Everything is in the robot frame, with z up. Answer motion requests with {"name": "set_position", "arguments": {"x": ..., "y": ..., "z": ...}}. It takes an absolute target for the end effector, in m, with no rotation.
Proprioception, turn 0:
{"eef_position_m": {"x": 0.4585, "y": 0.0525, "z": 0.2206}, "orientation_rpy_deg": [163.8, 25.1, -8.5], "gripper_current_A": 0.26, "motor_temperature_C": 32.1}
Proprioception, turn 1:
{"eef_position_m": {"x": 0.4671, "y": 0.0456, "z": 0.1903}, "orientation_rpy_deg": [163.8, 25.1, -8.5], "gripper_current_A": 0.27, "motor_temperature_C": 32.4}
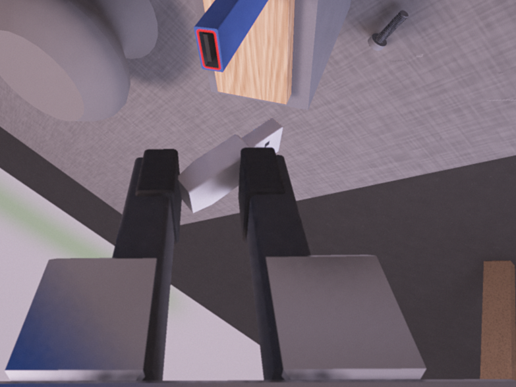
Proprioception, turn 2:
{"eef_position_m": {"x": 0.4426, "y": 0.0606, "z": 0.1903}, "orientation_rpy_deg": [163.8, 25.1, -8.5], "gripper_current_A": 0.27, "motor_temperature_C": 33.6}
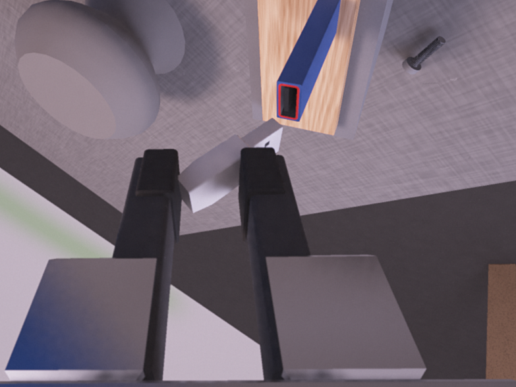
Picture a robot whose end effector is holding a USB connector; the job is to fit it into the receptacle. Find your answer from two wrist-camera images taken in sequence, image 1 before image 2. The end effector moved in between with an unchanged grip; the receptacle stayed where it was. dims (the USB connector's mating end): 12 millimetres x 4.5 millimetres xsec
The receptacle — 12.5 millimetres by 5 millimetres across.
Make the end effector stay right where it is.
{"name": "set_position", "arguments": {"x": 0.4426, "y": 0.0606, "z": 0.1903}}
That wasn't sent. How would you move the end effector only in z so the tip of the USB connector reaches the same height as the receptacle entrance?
{"name": "set_position", "arguments": {"x": 0.4426, "y": 0.0606, "z": 0.1781}}
